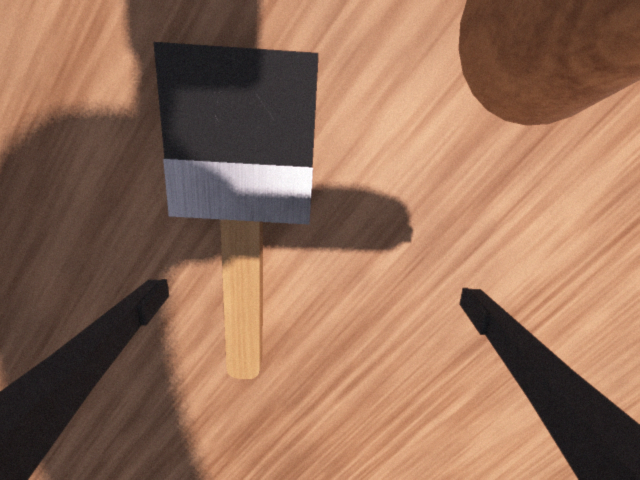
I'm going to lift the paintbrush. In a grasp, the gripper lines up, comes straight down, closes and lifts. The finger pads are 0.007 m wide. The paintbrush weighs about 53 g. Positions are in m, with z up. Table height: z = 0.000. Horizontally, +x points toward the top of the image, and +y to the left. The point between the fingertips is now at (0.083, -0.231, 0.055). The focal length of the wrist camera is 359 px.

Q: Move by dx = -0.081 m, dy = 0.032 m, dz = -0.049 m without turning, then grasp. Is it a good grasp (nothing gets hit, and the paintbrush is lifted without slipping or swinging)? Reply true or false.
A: false

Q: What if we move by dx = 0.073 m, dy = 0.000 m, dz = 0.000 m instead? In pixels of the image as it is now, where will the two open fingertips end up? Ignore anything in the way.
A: (130, 64) and (495, 77)

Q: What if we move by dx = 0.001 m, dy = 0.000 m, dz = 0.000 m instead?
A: (168, 284) and (460, 292)

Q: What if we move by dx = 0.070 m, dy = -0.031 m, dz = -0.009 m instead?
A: (243, 75) and (577, 86)
